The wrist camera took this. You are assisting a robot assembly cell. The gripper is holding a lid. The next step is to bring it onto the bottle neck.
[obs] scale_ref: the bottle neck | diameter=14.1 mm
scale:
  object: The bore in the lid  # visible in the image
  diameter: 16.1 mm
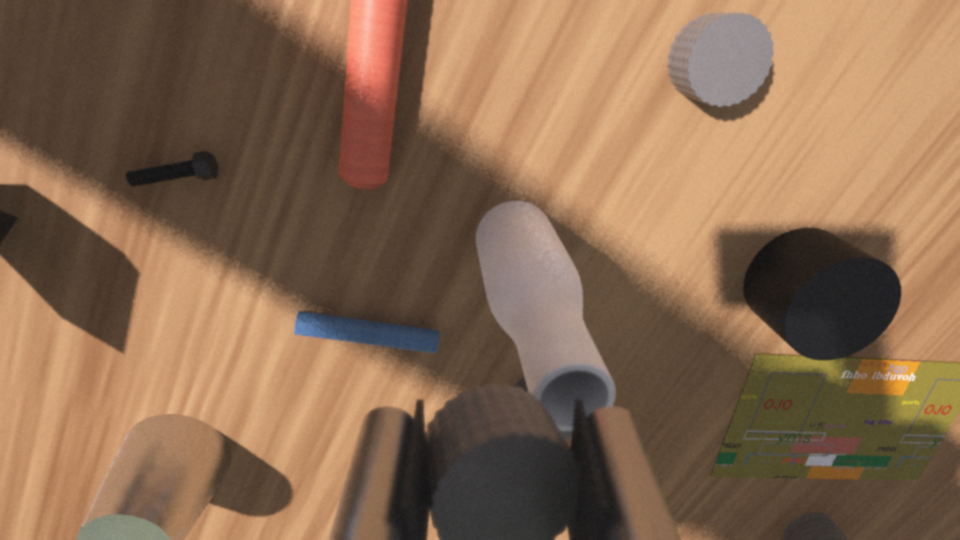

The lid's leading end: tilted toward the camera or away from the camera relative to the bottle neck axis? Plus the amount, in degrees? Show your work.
If it were straight, the lid would be seen about 43° from end-on
It's seen about 38° from end-on
Its back end leans 43 - 38 = 5° toward the camera, so its leading end points away from the camera
Answer: Away, 5°
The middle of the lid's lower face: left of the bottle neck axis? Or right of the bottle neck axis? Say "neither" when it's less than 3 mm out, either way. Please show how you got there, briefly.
Leading end at (488, 443), bottle neck at (574, 399)
Gap along the axis ≈ 8.0 mm
Pushed straight on, it lands at (484, 409)
Its miss has a component of 90.0 px left
Scale that way ≈ 6.06 px/mm
Offset = 90.0 / 6.06 = 14.9 mm
Answer: Left
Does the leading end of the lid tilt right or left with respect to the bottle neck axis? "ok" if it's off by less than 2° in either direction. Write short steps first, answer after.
Leading end at (488, 443)
10 mm back along its center line: (505, 489)
If it were straight, that would be at (496, 496)
The difference has a component of 10.8 px right
At about 7.42 px/mm, that's 10.8 / 7.42 = 1.5 mm
Its back end leans asin(1.5 / 10) = 9° that way, so its leading end points left
Answer: Left
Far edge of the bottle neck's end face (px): (580, 430)
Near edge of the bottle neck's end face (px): (567, 365)
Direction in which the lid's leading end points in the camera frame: [-0.20, -0.32, 0.93]
